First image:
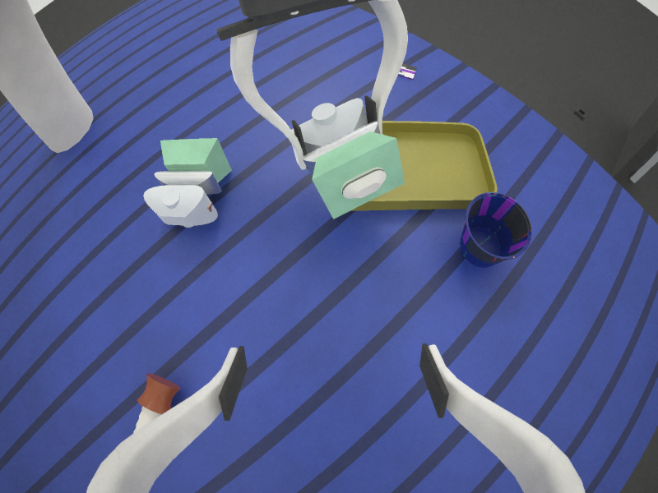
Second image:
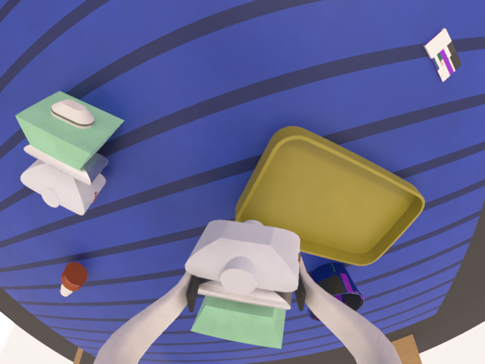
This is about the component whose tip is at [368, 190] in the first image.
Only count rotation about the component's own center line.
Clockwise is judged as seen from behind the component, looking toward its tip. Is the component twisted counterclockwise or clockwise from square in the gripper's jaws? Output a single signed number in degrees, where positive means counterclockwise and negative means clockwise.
-12
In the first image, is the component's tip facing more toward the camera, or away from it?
toward
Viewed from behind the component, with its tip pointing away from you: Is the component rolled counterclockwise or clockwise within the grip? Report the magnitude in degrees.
clockwise, 12°
